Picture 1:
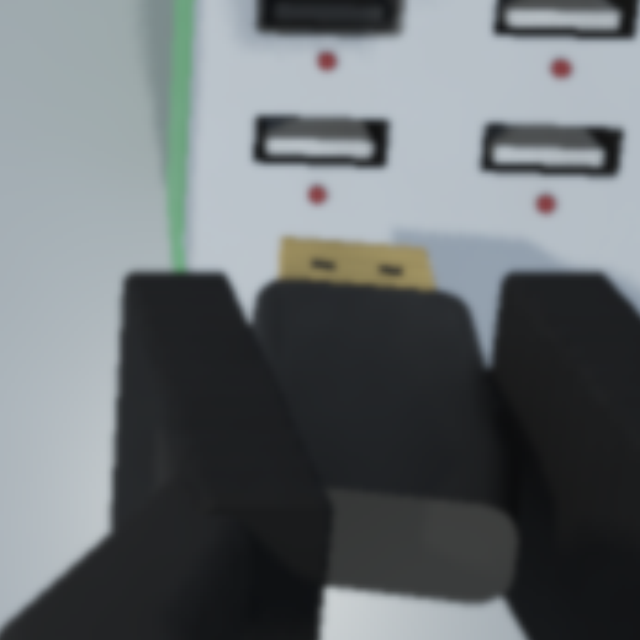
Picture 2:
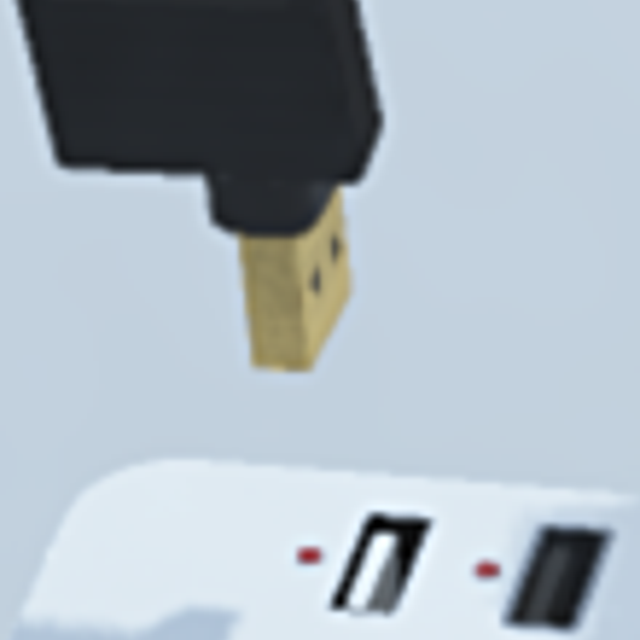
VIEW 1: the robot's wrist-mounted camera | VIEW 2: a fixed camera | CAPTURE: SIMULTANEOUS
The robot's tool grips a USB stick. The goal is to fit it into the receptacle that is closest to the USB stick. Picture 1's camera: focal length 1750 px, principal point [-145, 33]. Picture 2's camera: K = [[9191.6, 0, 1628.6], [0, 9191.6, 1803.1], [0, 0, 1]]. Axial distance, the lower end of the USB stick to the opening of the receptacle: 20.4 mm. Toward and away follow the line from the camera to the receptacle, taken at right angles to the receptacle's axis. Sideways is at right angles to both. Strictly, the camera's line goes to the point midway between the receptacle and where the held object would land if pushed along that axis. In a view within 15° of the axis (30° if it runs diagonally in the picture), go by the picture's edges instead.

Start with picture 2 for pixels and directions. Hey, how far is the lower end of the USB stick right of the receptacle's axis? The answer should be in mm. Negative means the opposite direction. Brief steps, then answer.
Leading end at [303, 331], receptacle at [381, 563]
Gap along the axis ≈ 20.4 mm
Pushed straight in, it lands at [331, 562]
Its miss has a component of 49.7 px left
Scale that way ≈ 13.58 px/mm
Offset = 49.7 / 13.58 = 3.7 mm
So: -3.7
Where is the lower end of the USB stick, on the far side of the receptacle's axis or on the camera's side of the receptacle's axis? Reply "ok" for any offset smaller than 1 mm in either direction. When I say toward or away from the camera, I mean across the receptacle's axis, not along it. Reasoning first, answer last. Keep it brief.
Picture 2: leading end at [303, 331], receptacle at [381, 563]
Picture 1: leading end at [350, 264], receptacle at [320, 141]
Let g be the gap along the axis, d the offset away from picture 2's camera, and s the offset to the right in picture 2
s ≈ -3.7 mm
In picture 2 it looks 17.1 mm out along the axis: 0.82 g + 0.57 d = 17.1
In picture 1 it looks -0.9 mm across the axis (right is positive): -1.0 d + 0.05 s = -0.9
Solving: g = 20.4 mm, d = 0.7 mm
So: ok
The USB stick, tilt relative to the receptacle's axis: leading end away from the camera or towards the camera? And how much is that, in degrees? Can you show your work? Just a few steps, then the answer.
If it were straight, the USB stick would be seen about 57° from end-on
It's seen about 60° from end-on
Its tail end leans 60 - 57 = 3° away from the camera, so its leading end points towards the camera
So: 3° towards
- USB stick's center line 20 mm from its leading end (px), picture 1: [366, 375]
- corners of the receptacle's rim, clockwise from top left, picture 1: [254, 113], [391, 118], [387, 169], [251, 164]
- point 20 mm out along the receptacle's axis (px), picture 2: [354, 337]
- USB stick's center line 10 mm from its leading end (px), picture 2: [289, 210]
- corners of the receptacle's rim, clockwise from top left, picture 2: [367, 511], [435, 517], [394, 616], [326, 610]
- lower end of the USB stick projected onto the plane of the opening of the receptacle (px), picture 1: [322, 178]
